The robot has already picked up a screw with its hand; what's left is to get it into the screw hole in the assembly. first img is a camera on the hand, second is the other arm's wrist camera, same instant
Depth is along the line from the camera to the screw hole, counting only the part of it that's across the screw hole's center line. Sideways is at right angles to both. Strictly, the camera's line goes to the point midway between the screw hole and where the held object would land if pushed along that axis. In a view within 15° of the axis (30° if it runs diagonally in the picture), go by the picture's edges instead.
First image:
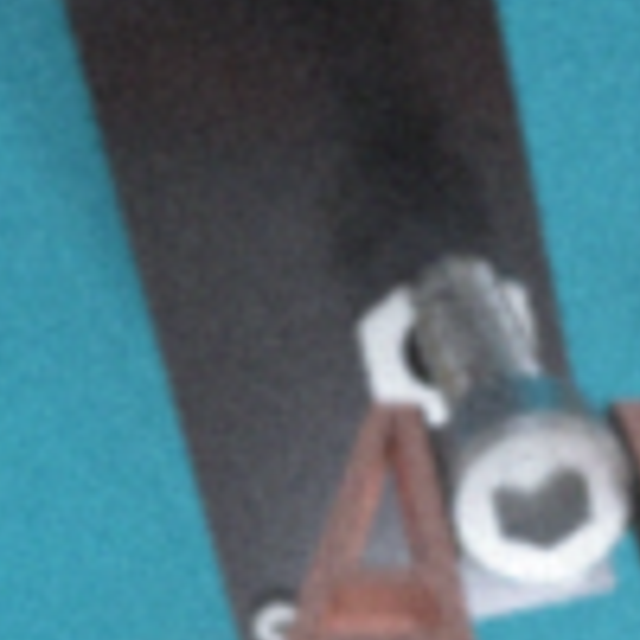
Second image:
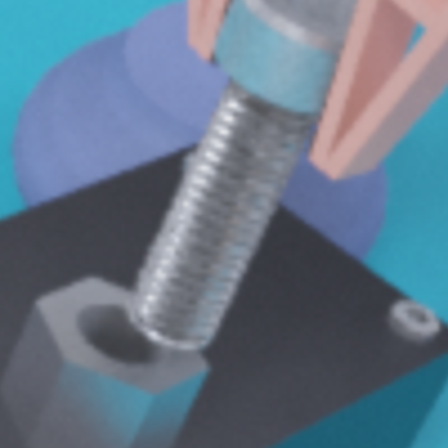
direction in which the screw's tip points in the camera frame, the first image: [0.01, -0.31, 0.95]
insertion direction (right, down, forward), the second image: [-0.23, 0.79, 0.57]
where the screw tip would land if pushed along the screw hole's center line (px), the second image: [164, 329]

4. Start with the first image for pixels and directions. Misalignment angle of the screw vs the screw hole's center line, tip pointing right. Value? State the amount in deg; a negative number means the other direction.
0
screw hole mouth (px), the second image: [122, 334]
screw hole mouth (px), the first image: [449, 349]
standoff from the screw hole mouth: 1.0 mm

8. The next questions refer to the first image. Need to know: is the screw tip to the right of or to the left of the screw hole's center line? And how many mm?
right, 2.5 mm

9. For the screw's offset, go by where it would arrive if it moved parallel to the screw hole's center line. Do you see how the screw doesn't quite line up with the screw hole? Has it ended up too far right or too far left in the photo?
It's ended up too far right.
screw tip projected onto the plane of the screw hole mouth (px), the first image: [455, 296]
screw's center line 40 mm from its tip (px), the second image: [312, 15]
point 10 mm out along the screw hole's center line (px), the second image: [155, 262]
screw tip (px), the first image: [456, 300]

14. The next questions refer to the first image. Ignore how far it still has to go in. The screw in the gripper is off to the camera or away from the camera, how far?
To the camera, 5.4 mm.

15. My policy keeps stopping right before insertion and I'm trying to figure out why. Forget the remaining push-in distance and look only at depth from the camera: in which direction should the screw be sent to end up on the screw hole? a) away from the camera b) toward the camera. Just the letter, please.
a
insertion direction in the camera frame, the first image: [0.01, -0.31, 0.95]
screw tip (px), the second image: [168, 321]
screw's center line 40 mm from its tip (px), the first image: [538, 496]
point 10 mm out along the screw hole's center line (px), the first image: [466, 392]

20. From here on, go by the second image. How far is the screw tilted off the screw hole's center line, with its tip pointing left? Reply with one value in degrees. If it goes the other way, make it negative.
0
